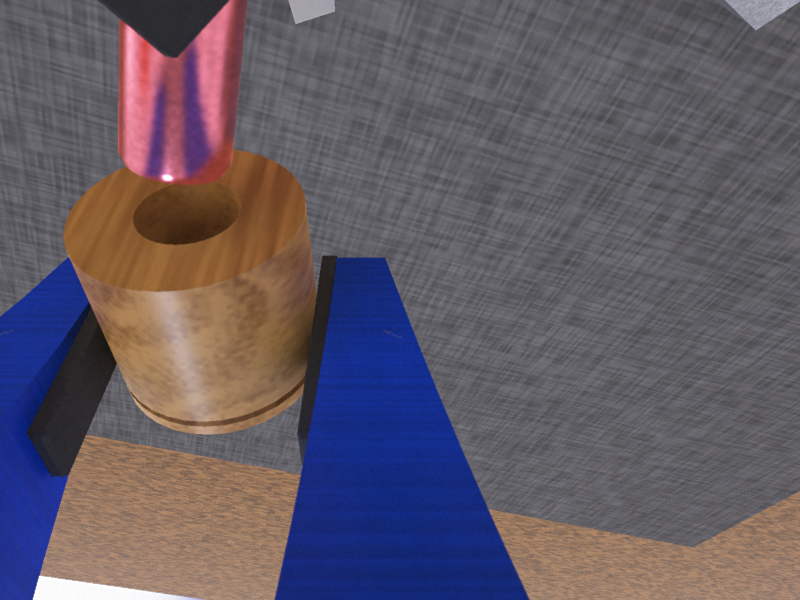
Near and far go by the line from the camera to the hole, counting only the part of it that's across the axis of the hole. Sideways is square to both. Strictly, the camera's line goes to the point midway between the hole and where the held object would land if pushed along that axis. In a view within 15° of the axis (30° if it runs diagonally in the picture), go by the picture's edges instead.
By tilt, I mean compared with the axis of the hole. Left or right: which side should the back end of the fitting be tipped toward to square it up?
Left
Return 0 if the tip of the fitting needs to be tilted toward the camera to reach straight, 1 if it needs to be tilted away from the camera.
1
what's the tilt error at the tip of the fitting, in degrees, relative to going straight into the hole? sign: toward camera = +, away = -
+9°
